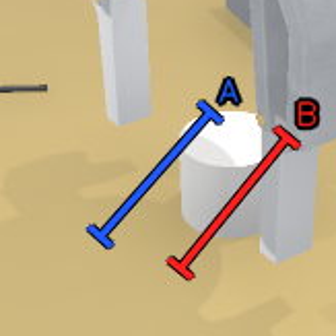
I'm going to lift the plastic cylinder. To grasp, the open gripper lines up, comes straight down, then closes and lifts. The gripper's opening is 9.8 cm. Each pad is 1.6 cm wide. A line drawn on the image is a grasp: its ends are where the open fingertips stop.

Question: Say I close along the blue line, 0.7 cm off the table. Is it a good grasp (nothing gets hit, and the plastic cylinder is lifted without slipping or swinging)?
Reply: No
